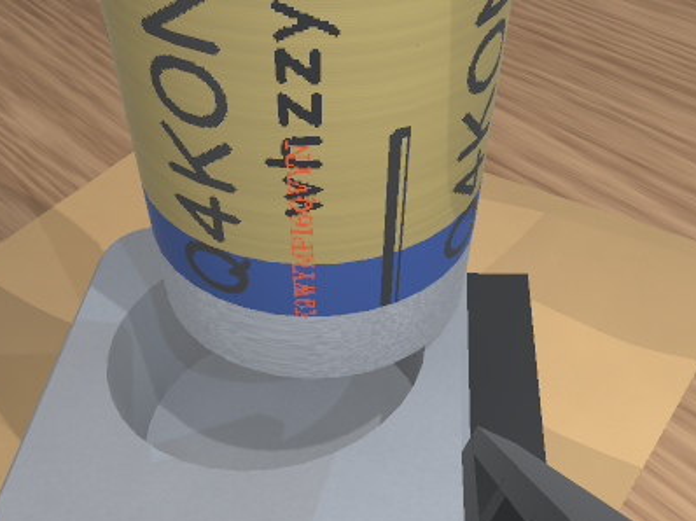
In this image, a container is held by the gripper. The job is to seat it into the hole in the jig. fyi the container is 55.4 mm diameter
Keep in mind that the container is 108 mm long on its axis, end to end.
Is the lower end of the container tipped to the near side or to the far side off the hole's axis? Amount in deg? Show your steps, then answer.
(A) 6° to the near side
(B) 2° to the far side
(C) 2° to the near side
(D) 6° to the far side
Lower end at (316, 275)
30 mm back along its center line: (312, 131)
If it were straight, that would be at (298, 130)
The difference has a component of 2.7 px to the near side
At about 3.4 px/mm, that's 2.7 / 3.4 = 0.8 mm
Its upper end leans asin(0.8 / 30) = 2° that way, so its lower end points to the far side
Answer: B

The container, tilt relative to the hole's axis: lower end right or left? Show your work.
Lower end at (316, 275)
30 mm back along its center line: (312, 131)
If it were straight, that would be at (298, 130)
The difference has a component of 13.8 px right
At about 6.28 px/mm, that's 13.8 / 6.28 = 2.2 mm
Its upper end leans asin(2.2 / 30) = 4° that way, so its lower end points left
Answer: Left

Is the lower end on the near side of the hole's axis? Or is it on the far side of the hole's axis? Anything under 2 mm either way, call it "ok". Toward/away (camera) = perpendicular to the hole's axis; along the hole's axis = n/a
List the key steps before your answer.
Lower end at (316, 275), hole at (266, 341)
Gap along the axis ≈ 3.3 mm
Pushed straight in, it lands at (318, 288)
Its miss has a component of 43.9 px to the far side
Scale that way ≈ 3.65 px/mm
Offset = 43.9 / 3.65 = 12.0 mm
Answer: Far side

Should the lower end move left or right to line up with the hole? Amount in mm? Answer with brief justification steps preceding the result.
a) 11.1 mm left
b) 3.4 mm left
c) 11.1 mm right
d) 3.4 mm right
Lower end at (316, 275), hole at (266, 341)
Gap along the axis ≈ 3.3 mm
Pushed straight in, it lands at (318, 288)
Its miss has a component of 59.6 px right
Scale that way ≈ 5.36 px/mm
Offset = 59.6 / 5.36 = 11.1 mm
Answer: a

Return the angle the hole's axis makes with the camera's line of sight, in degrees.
46°

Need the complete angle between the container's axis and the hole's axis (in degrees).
4°
